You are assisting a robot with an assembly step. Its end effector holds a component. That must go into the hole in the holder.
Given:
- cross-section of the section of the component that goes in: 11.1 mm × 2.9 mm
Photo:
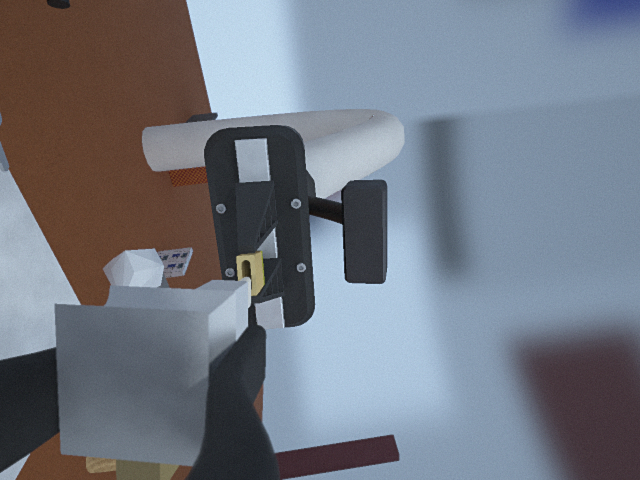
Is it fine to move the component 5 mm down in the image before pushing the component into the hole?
No. That move goes the wrong way. Tilt the component's tail end 7° right and 3° up in the image, pivoting on its tip. Roll it 5° counterclockwise, as seen from its tail end. Move the component 5 mm up in the image. Then guide it straight in.
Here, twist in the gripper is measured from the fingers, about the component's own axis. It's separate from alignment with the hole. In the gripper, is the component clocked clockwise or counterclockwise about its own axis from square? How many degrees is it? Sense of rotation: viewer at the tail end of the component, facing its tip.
1° counterclockwise
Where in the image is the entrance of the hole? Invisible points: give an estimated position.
(246, 275)
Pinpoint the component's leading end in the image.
(247, 291)
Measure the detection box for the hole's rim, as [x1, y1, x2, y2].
[241, 260, 252, 291]
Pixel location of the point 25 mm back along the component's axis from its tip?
(221, 312)
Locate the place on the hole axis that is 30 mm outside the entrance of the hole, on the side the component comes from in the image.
(228, 291)
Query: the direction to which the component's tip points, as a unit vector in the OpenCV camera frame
[0.09, -0.09, 0.99]
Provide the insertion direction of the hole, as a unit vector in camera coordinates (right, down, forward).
[-0.03, -0.05, 1.00]
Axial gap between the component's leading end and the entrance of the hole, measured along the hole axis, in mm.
Hard to tell when looking along the axis: probably 0 to 9 mm. A side view would settle it.
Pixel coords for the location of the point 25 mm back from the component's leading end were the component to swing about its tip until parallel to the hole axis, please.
(232, 308)
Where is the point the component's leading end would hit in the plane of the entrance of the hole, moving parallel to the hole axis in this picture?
(248, 290)
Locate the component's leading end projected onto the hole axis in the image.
(245, 276)
